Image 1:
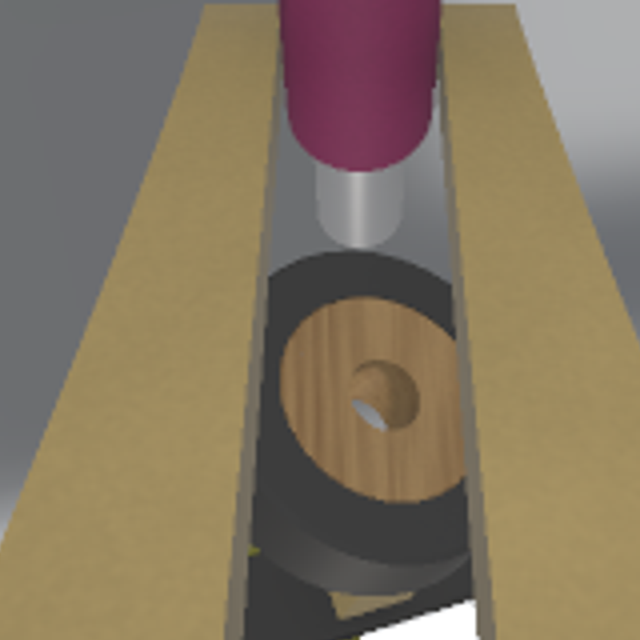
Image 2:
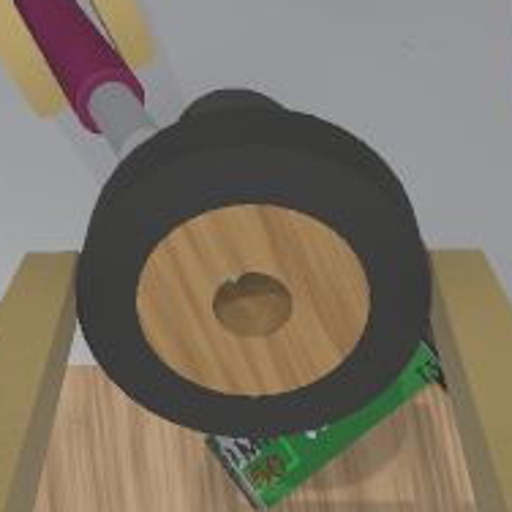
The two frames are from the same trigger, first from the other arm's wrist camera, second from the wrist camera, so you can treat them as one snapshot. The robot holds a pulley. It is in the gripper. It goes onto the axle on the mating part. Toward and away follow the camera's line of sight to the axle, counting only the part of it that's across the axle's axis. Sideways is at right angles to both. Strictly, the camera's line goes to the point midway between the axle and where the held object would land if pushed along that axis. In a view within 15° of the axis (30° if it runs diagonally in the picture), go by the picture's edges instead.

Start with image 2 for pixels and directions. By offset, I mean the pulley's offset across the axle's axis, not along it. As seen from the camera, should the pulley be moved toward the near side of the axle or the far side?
far
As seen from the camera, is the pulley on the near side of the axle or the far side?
near
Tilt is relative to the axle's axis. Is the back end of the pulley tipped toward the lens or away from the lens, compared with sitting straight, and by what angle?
Toward the lens, 12°
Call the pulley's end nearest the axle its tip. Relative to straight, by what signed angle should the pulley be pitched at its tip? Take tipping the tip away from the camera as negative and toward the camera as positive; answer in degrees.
+12°
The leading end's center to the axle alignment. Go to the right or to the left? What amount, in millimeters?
4.0 mm left
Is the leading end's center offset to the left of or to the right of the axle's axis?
right
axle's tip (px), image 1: x=359, y=209
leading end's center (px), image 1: x=385, y=394
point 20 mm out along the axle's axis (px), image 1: x=359, y=281
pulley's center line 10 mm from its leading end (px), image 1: x=358, y=427
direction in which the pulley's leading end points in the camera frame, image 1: [0.35, -0.61, -0.71]
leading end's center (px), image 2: x=252, y=255
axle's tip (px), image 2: x=145, y=152
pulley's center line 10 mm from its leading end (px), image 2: x=252, y=297
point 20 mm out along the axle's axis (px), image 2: x=182, y=206
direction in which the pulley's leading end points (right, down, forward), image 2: [0.02, -0.53, 0.85]
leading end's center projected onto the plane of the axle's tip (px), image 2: x=150, y=119
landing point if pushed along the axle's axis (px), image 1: x=391, y=254
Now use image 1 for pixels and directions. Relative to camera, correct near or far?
Far
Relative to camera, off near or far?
Near
